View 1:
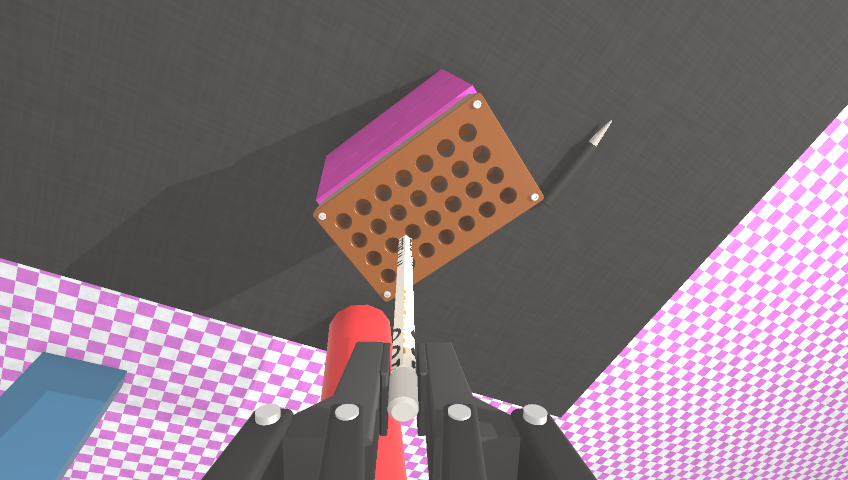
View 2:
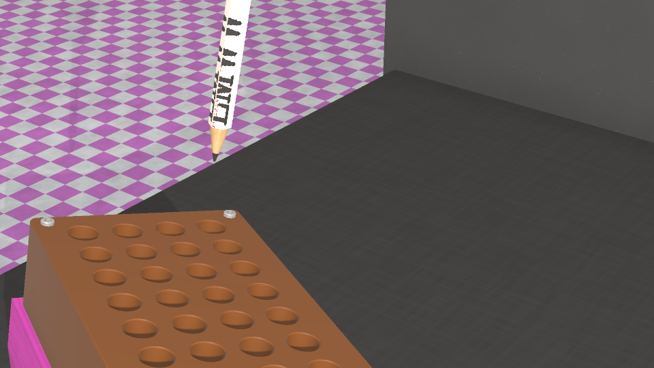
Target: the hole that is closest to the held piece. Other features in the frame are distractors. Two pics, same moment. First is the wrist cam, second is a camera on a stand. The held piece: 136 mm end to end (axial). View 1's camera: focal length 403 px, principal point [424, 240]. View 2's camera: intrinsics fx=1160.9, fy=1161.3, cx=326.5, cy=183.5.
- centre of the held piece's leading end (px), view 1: [405, 234]
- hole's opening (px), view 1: [398, 212]
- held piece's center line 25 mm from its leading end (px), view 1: [405, 250]
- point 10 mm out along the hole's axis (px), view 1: [397, 217]
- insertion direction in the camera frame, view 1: [-0.04, -0.33, 0.94]
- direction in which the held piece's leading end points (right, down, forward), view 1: [-0.04, -0.33, 0.94]
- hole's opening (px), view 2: [201, 271]
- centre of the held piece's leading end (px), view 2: [214, 161]
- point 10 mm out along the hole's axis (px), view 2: [205, 245]
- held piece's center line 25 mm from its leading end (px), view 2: [225, 90]
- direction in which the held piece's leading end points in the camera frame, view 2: [-0.18, 0.91, 0.38]
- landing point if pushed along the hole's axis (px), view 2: [196, 277]
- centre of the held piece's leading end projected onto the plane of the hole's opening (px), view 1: [405, 213]

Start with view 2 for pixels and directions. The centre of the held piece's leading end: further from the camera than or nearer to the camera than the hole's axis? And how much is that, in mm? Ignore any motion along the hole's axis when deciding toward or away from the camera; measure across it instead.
5.1 mm nearer

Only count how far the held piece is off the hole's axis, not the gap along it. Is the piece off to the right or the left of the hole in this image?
The left

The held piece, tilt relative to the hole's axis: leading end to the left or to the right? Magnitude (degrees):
0°

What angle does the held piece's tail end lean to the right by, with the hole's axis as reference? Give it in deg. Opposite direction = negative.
0

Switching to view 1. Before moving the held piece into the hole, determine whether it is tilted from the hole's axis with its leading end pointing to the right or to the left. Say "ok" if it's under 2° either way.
ok
